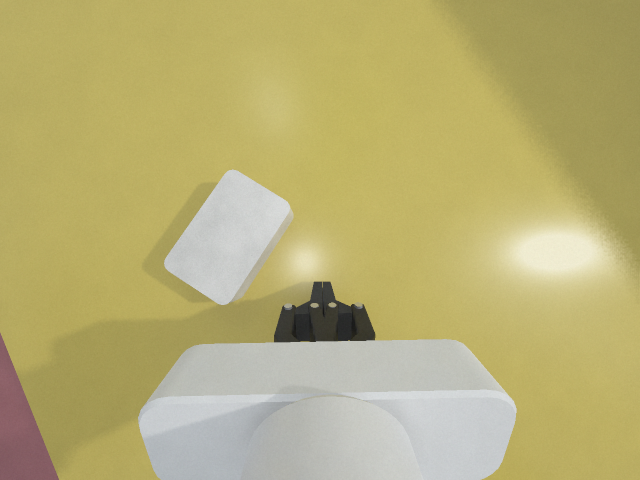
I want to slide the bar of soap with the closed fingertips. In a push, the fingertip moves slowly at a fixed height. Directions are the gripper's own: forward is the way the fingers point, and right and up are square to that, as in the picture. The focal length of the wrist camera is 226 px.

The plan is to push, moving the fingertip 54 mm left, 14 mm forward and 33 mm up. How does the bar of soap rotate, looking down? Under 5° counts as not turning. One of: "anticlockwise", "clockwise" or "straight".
straight
